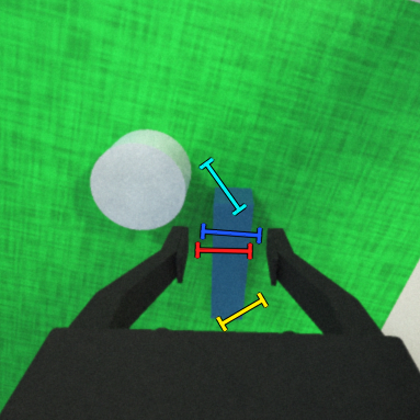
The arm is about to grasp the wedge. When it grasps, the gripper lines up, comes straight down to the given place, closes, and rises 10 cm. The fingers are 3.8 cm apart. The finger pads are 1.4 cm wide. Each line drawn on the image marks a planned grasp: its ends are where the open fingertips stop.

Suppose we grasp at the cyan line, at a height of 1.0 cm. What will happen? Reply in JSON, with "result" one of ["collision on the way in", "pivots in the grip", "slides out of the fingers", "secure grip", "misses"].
{"result": "collision on the way in"}
